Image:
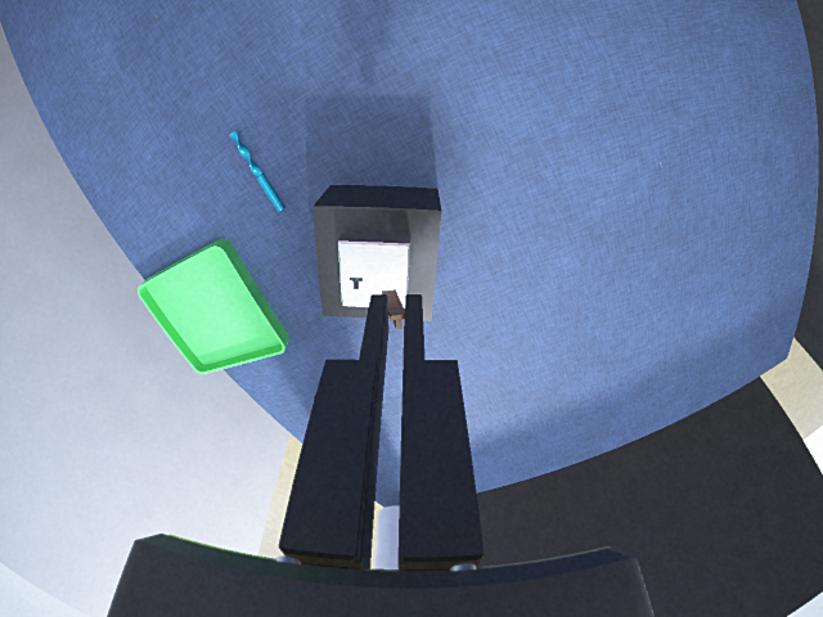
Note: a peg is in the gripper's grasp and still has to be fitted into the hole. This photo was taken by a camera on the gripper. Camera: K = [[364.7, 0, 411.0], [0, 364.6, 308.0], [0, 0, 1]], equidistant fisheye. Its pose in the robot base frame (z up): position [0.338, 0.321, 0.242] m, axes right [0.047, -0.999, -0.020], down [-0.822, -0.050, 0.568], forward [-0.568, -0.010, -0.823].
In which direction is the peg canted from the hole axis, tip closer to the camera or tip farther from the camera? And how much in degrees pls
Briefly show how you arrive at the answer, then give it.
Tip at (388, 296)
20 mm back along its center line: (396, 315)
If it were straight, that would be at (385, 318)
The difference has a component of 4.8 px closer to the camera
At about 1.66 px/mm, that's 4.8 / 1.66 = 2.9 mm
Its tail end leans asin(2.9 / 20) = 8° that way, so its tip points farther from the camera
Final answer: farther, 8°
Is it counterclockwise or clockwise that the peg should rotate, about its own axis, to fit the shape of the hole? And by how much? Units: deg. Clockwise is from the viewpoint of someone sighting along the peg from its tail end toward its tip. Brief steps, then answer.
Across its tip, its midline runs from (381, 297) to (395, 295)
Matched to the hole, that would run from (381, 297) to (395, 296)
So it's rolled about 2° counterclockwise
Final answer: clockwise, 2°
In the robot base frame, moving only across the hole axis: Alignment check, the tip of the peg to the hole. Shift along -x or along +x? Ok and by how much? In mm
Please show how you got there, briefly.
Move right ≈ -19.6 mm, along [-0.19, -0.98, 0.00]
Move farther from the camera ≈ 8.6 mm, along [-0.98, 0.19, 0.00]
x: -19.6 × -0.19 + 8.6 × -0.98 = -4.7 mm
Final answer: -x, 4.7 mm
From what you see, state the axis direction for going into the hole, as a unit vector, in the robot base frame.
[0.00, 0.00, -1.00]
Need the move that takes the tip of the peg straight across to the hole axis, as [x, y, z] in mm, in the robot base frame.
[-4.8, 20.9, 0.0]
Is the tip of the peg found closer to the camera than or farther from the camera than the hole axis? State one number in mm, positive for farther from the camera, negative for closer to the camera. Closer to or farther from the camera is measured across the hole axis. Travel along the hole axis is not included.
-8.6
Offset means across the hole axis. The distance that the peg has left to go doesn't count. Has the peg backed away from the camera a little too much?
No
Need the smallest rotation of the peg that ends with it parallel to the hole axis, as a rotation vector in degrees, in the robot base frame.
[-14, -6, 0]
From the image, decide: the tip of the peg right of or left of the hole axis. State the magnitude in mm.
right, 19.6 mm
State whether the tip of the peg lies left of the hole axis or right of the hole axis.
right
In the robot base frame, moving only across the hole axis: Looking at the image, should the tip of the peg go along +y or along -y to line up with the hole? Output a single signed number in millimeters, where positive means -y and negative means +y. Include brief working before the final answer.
Move right ≈ -19.6 mm, along [-0.19, -0.98, 0.00]
Move farther from the camera ≈ 8.6 mm, along [-0.98, 0.19, 0.00]
y: -19.6 × -0.98 + 8.6 × 0.19 = 20.8 mm
Final answer: -20.8
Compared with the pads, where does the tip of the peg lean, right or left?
left
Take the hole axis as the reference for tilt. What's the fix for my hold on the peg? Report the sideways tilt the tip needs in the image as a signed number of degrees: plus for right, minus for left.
13°
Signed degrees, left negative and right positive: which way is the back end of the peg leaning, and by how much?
+13°
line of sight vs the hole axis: 32°
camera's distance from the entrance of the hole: 21.6 cm
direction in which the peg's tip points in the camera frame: [-0.23, -0.48, 0.85]
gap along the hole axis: 20.1 mm
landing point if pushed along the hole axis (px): (391, 277)
